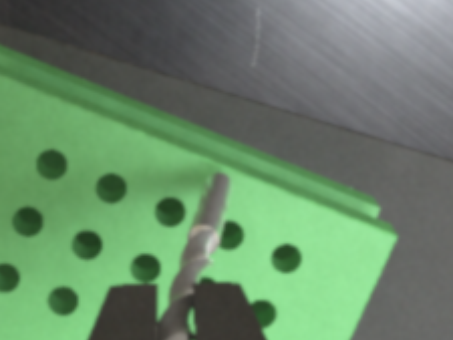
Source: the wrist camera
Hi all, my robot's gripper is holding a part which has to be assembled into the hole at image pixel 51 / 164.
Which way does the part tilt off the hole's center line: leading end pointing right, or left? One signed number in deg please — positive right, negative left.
+8

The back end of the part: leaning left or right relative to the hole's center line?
Left
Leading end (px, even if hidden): (219, 184)
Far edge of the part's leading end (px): (218, 195)
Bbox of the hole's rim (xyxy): [35, 149, 67, 180]
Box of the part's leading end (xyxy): [208, 174, 230, 195]
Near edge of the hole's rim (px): (53, 149)
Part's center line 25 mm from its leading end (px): (204, 235)
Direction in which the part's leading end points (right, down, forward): [0.11, -0.13, 0.98]
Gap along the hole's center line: 4 mm
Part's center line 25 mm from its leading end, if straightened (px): (228, 236)
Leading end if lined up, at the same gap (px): (49, 171)
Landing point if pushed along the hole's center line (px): (218, 178)
